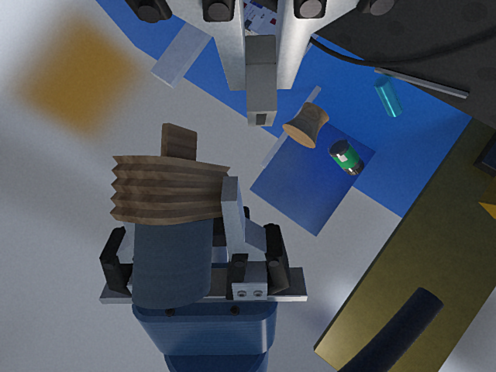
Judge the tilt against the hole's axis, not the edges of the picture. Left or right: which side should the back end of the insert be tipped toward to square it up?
Right

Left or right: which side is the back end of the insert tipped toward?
Left

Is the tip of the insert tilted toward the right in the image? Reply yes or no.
yes

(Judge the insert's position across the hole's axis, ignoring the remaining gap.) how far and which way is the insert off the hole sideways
29.5 mm left

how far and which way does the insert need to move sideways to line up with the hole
29.5 mm right

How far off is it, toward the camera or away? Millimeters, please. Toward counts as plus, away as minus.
-10.9 mm

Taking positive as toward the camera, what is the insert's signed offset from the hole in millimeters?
-10.9 mm

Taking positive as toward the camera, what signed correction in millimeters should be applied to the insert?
+10.9 mm
